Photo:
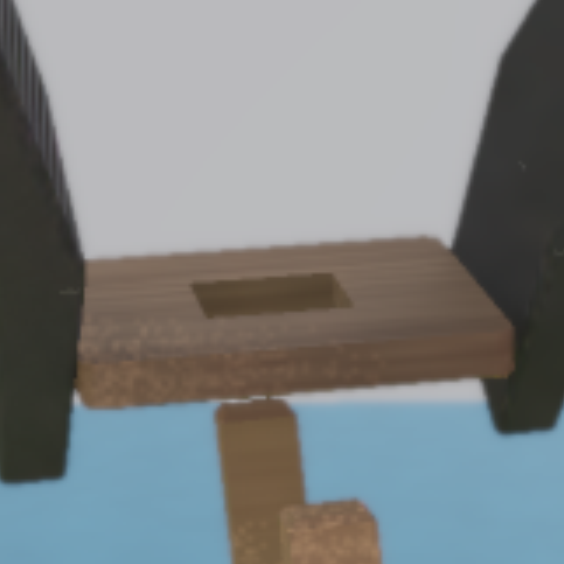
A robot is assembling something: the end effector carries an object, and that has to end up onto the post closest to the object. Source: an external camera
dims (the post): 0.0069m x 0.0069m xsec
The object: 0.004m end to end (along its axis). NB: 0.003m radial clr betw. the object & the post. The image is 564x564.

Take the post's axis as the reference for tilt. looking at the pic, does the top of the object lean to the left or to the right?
right

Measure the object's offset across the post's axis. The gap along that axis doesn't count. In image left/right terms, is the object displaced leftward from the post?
No

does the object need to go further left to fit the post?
yes

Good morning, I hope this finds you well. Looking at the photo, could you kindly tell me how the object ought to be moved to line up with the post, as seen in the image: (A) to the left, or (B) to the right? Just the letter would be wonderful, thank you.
A

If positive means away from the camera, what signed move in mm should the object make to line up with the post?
+5.1 mm

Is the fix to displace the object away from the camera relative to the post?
Yes

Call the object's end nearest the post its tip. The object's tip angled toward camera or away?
away

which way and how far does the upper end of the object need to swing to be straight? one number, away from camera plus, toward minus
+6°
